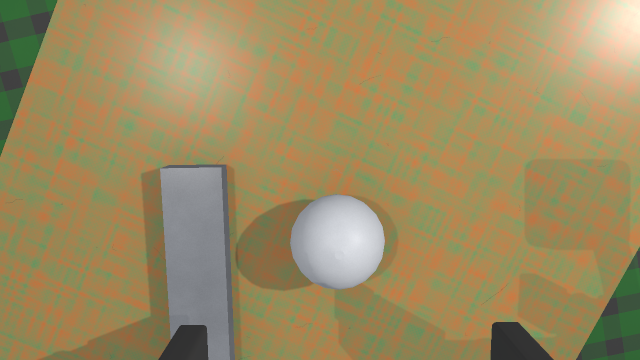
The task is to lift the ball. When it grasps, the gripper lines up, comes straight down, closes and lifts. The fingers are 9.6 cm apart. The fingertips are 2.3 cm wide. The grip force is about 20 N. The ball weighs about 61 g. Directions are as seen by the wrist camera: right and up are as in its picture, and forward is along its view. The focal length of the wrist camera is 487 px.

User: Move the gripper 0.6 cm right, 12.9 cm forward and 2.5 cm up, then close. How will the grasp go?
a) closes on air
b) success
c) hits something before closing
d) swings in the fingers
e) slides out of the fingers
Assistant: b

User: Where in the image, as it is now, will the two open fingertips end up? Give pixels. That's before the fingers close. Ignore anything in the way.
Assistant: [267, 240] and [426, 239]

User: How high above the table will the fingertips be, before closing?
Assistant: 3.5 cm
